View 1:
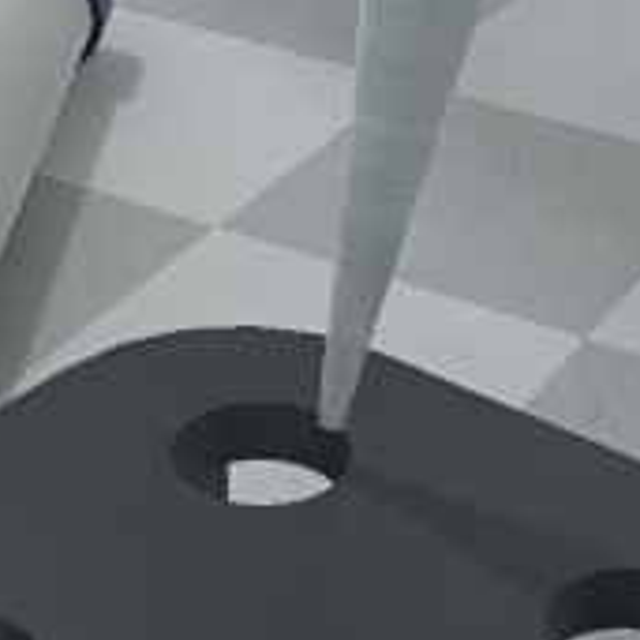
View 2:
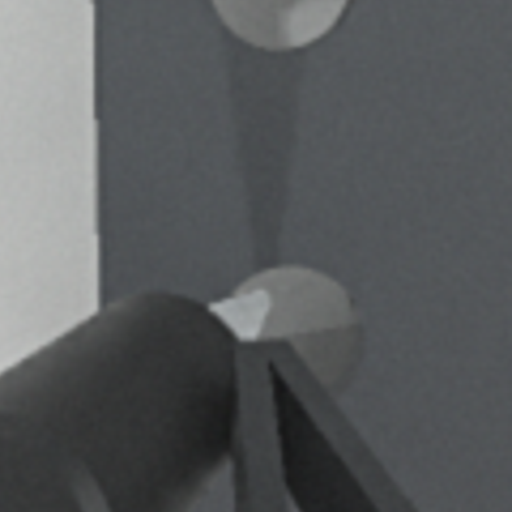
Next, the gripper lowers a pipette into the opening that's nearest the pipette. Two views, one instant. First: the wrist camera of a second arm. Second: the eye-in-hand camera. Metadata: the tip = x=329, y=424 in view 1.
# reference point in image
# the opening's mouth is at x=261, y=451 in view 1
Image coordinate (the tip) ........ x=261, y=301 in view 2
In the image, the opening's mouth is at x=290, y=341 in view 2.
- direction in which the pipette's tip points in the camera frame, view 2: [0.26, -0.01, 0.96]
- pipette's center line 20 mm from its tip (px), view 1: x=383, y=179
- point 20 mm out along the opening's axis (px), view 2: x=313, y=387
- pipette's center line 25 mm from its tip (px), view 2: x=203, y=352
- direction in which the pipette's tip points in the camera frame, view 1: [-0.19, 0.86, 0.47]

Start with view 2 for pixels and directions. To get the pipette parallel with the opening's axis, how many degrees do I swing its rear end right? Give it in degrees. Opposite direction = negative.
16

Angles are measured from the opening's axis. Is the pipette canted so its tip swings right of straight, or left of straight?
Right
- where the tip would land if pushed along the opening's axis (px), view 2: x=258, y=295

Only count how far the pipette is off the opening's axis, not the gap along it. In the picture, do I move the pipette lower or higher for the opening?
Move it lower in the picture.

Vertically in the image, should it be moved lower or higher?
Lower
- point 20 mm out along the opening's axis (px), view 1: x=263, y=228
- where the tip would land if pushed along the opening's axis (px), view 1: x=328, y=455

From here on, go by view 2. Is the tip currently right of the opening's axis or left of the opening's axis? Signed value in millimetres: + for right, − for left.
-3.1

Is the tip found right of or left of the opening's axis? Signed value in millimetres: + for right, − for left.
-3.1
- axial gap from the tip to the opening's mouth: 2.9 mm

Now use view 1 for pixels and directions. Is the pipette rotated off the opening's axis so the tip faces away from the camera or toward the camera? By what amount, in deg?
toward, 13°

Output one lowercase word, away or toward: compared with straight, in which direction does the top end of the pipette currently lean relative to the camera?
away
